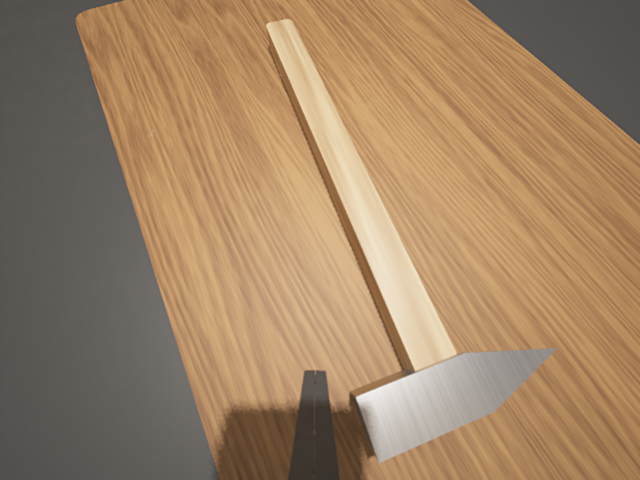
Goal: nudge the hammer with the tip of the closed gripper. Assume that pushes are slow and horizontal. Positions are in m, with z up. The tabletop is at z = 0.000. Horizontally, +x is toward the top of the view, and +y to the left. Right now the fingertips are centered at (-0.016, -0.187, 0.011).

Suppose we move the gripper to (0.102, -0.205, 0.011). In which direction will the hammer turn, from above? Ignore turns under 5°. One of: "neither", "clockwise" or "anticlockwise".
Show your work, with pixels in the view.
The push goes from (315, 380) to (348, 151).
In the view, it goes mostly up.
The center of mass is at (416, 342).
The push's line passes left of the center of mass.
Pushing up, left of the center of mass, turns it clockwise.
Answer: clockwise
